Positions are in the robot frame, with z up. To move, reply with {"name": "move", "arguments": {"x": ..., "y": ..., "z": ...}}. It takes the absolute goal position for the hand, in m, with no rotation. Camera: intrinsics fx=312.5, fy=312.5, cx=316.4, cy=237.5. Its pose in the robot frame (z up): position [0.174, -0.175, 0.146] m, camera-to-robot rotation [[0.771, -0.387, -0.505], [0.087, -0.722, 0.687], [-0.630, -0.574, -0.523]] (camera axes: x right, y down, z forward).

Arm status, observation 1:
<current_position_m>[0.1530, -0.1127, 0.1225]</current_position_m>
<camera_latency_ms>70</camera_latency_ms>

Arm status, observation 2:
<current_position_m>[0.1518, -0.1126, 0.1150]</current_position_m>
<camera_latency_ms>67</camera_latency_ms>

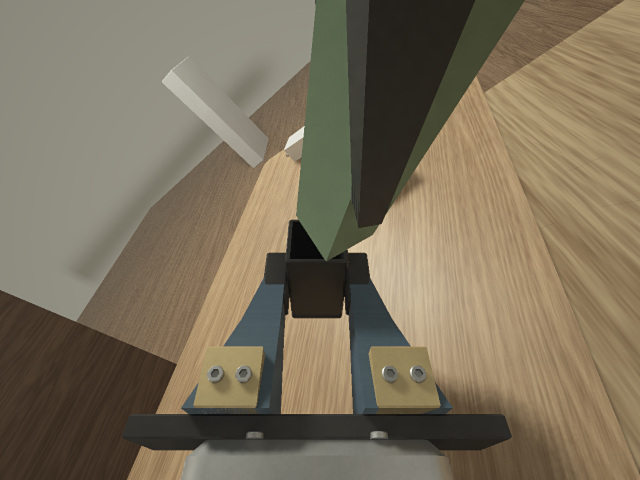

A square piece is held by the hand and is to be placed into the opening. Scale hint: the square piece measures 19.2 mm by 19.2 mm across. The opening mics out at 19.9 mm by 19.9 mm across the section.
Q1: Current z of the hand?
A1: 0.1150 m
